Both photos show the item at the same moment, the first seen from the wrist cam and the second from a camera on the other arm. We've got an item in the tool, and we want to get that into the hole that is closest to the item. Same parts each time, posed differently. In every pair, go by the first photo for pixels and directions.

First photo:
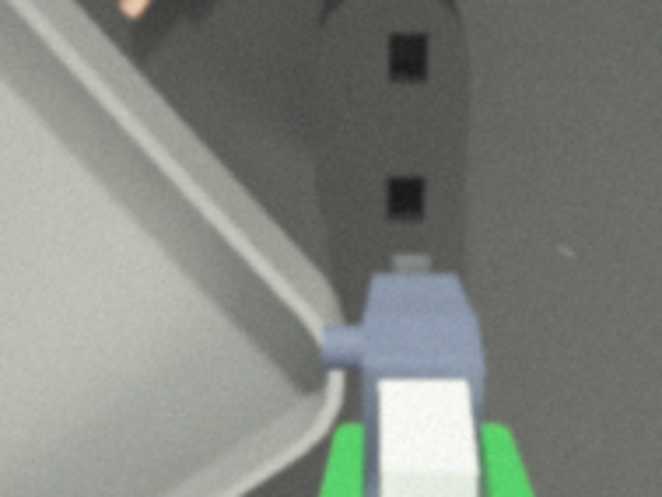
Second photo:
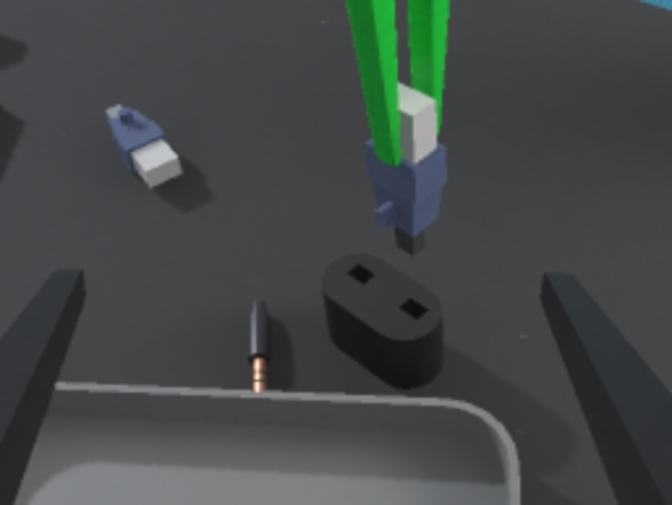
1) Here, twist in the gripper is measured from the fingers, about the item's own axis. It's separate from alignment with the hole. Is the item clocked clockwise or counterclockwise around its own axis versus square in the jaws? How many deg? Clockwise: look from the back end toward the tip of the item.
0 degrees

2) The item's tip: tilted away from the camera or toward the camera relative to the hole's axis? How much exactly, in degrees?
0 degrees

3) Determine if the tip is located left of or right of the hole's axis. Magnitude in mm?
0.0 mm
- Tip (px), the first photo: (411, 277)
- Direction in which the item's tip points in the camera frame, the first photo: [-0.01, -0.43, 0.90]

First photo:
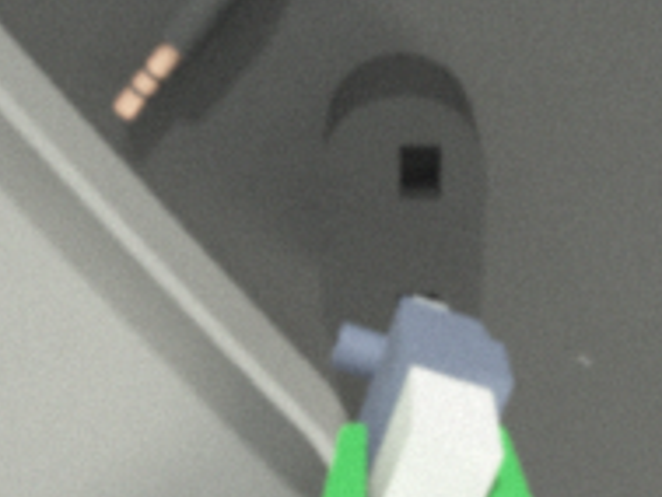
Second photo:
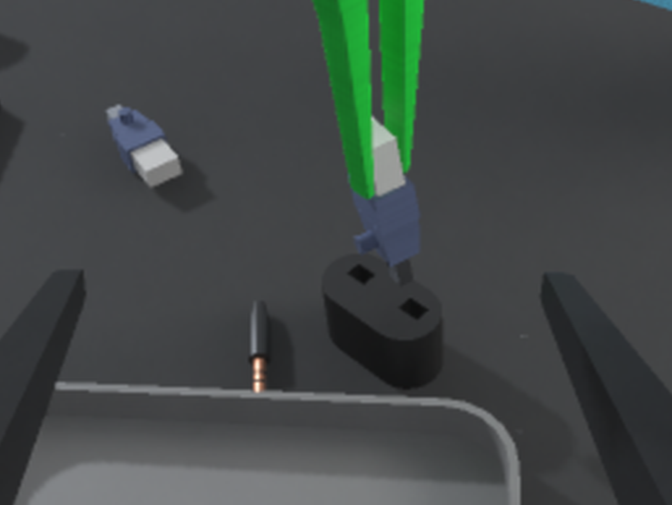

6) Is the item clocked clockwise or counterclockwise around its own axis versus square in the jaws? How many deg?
19 degrees clockwise

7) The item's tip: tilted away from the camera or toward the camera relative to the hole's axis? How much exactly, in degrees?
8 degrees away

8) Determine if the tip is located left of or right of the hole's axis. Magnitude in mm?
0.7 mm right
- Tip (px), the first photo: (422, 323)
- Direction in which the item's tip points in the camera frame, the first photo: [0.01, -0.26, 0.96]
